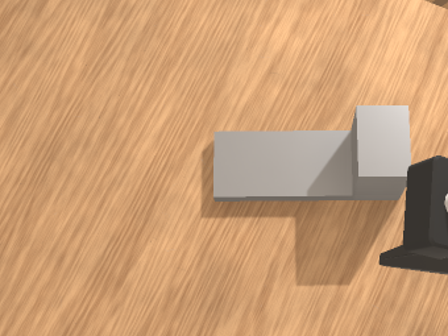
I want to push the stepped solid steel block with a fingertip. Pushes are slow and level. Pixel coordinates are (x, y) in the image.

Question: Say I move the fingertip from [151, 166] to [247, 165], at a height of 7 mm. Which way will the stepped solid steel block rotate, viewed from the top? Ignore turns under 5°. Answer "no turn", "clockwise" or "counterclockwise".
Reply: no turn
